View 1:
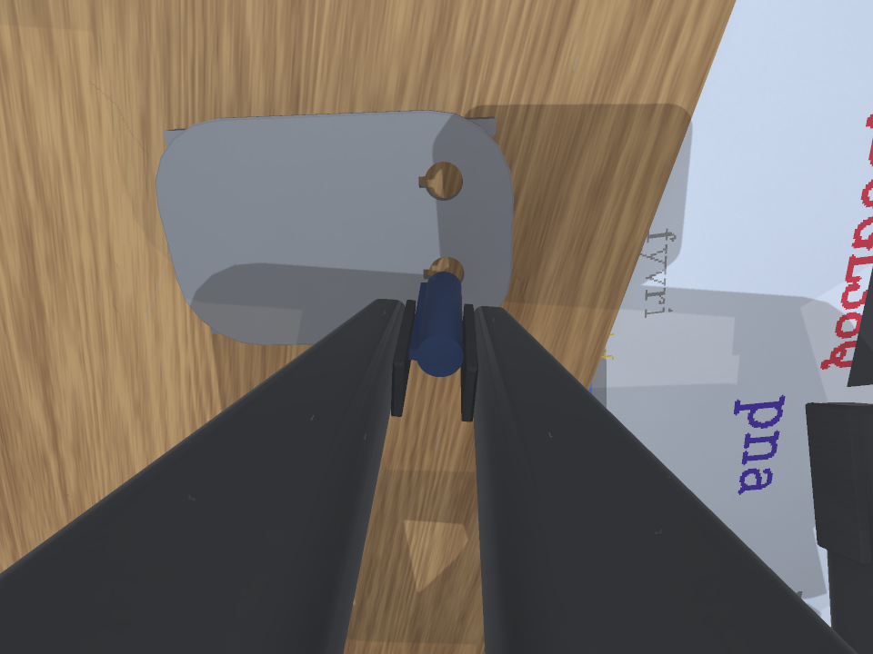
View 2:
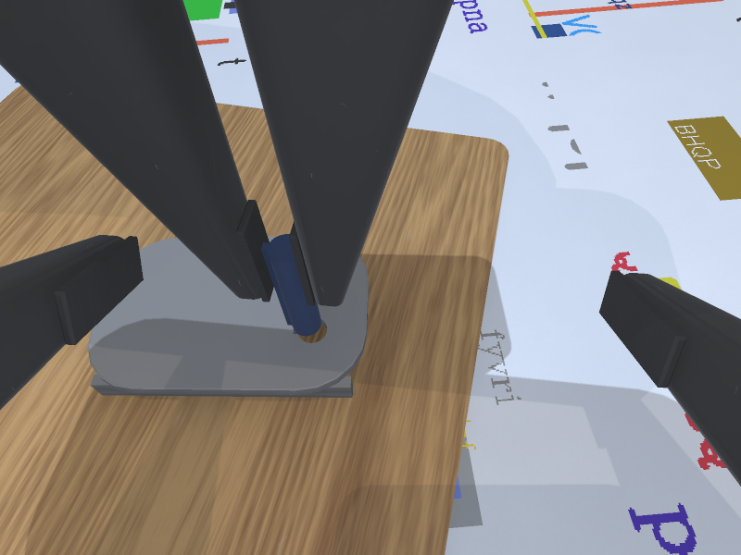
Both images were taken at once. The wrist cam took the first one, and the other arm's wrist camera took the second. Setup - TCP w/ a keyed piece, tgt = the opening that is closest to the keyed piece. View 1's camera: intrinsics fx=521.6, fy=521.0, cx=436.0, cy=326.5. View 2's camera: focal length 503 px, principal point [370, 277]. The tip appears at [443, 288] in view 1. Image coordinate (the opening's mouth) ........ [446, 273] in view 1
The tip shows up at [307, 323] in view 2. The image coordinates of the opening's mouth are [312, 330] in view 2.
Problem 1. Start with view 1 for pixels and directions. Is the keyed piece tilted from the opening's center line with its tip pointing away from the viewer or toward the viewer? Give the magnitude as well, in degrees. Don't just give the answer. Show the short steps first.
Tip at [443, 288]
20 mm back along its center line: [441, 329]
If it were straight, that would be at [441, 329]
The difference has a component of 0.0 px away from the viewer
At about 5.35 px/mm, that's 0.0 / 5.35 = 0.0 mm
Its tail end leans asin(0.0 / 20) = 0° that way
Final answer: 0°
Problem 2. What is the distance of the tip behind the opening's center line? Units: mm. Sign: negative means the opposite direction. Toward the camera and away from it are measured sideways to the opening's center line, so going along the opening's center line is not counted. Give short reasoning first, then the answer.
View 1: tip at [443, 288], opening at [446, 273]
View 2: tip at [307, 323], opening at [312, 330]
Let g be the gap along the axis, d the offset away from view 1's camera, and s the offset to the right in view 1
s ≈ -0.4 mm
In view 1 it looks 2.9 mm out along the axis: 0.33 g + 0.95 d = 2.9
In view 2 it looks 1.9 mm out along the axis: 0.52 g - 0.78 d - 0.34 s = 1.9
Solving: g = 5.2 mm, d = 1.2 mm
Final answer: 1.2
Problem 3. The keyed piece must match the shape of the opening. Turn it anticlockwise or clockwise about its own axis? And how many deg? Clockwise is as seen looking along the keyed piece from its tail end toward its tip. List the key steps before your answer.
Across its tip, its midline runs from [423, 286] to [464, 289]
Matched to the opening, that would run from [423, 288] to [464, 287]
So it's rolled about 6° clockwise
Final answer: Anticlockwise, 6°
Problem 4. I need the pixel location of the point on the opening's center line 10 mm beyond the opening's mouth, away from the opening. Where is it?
[445, 290]
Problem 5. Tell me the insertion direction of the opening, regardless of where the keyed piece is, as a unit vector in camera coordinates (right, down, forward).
[0.03, -0.42, 0.91]
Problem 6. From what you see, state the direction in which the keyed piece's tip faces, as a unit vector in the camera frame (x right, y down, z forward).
[0.03, -0.42, 0.91]
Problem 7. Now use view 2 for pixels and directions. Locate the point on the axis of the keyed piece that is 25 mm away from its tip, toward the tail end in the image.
[289, 261]
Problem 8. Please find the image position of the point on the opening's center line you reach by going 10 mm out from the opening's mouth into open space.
[306, 309]
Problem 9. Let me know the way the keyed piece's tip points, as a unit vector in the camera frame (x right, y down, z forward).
[0.05, 0.58, 0.81]
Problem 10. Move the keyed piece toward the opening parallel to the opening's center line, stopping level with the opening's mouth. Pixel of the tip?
[310, 334]
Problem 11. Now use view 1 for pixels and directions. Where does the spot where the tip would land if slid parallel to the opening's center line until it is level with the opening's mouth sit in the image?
[444, 279]
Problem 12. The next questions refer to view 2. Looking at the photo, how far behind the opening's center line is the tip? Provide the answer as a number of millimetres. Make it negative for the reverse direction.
-1.0
